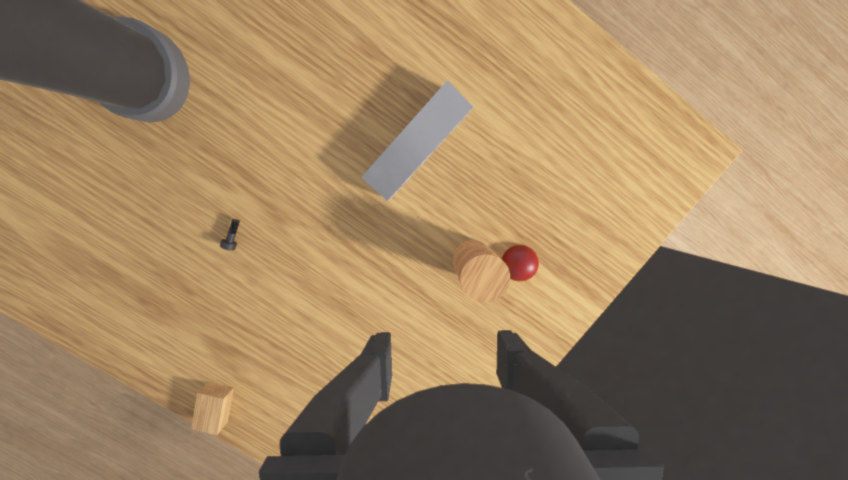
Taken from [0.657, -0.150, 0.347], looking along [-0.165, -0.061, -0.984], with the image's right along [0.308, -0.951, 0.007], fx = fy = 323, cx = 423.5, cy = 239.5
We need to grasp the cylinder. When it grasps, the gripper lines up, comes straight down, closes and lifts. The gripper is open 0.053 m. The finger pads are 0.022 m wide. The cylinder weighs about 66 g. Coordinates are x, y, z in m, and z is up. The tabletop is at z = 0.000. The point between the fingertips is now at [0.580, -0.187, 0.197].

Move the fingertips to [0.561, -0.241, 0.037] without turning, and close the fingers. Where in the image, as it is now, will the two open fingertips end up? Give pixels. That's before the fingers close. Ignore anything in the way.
[452, 303] and [504, 302]

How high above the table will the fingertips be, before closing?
0.037 m

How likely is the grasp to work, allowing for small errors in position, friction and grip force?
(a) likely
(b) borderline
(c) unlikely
c

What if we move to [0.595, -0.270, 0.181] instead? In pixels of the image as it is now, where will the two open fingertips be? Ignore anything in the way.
[545, 357] and [639, 355]

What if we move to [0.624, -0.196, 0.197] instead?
[437, 279] and [546, 277]

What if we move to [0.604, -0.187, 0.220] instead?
[403, 332] and [529, 330]

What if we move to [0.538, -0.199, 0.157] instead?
[396, 383] and [478, 382]
